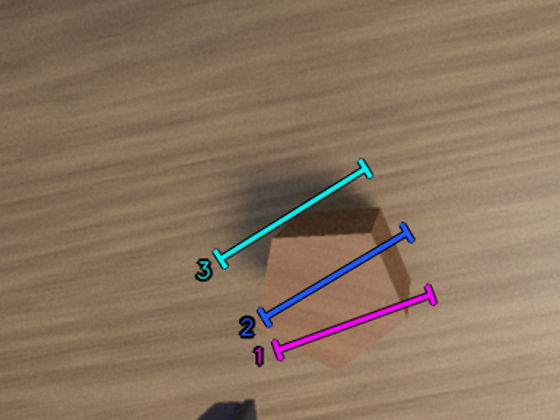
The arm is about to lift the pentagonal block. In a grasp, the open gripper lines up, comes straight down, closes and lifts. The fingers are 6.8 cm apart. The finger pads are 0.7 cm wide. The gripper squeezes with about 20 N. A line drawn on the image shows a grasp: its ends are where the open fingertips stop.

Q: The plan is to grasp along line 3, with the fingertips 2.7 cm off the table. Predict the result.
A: A finger catches its edge, and pushes it aside.
